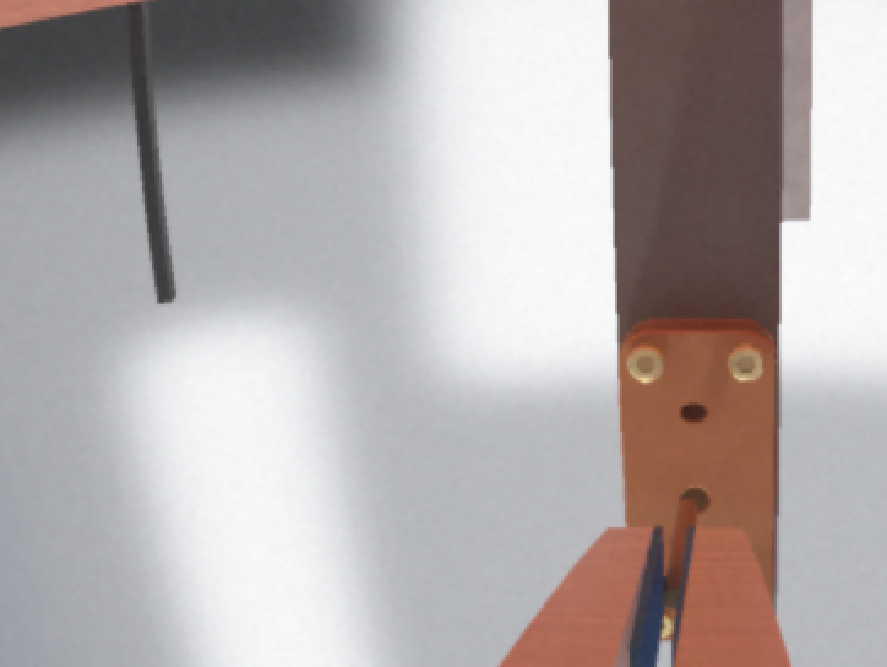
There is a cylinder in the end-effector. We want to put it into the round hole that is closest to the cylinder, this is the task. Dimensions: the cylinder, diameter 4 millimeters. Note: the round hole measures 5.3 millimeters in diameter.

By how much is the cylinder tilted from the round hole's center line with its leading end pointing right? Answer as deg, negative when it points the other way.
+1
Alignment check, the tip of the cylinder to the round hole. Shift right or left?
Right
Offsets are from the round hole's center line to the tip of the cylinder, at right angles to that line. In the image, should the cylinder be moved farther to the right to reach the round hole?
Yes
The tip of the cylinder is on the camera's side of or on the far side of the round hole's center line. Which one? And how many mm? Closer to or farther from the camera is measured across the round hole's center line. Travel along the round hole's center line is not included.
Far side, 0.7 mm
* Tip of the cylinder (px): [687, 508]
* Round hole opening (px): [695, 500]
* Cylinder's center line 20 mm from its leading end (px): [680, 558]
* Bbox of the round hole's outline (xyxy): [681, 488, 709, 512]
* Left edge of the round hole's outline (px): [681, 499]
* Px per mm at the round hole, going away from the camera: 4.7
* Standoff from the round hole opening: 2.3 mm
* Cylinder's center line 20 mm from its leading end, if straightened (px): [681, 558]
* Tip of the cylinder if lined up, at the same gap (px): [694, 505]
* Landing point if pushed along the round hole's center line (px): [688, 503]
